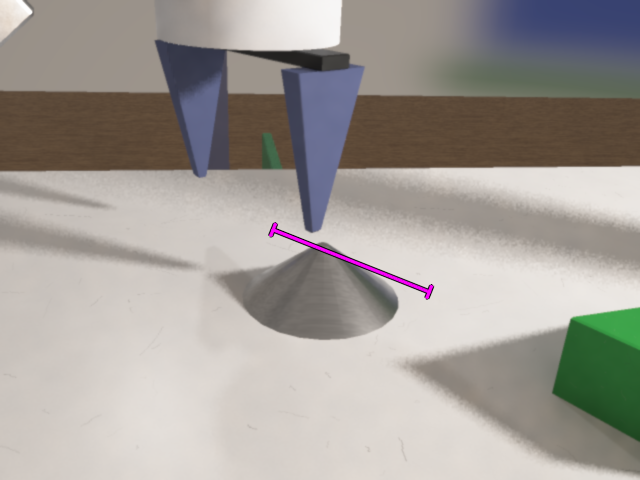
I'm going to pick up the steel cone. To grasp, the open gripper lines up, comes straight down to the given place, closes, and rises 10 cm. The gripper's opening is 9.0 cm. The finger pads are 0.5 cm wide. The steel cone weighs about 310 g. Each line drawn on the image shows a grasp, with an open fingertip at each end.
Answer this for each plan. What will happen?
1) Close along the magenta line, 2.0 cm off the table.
It slips out of the fingers as they lift.
